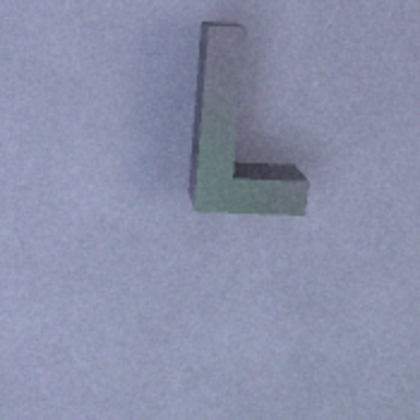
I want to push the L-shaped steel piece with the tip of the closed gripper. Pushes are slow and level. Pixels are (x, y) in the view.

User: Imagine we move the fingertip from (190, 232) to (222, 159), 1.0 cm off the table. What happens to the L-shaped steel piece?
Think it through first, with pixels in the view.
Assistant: In the view, it goes mostly up.
The center of mass is at (230, 138).
The push's line passes through the center of mass.
Pushing up, through the center of mass, slides it with almost no turn.
Answer: It slides along with almost no turn.
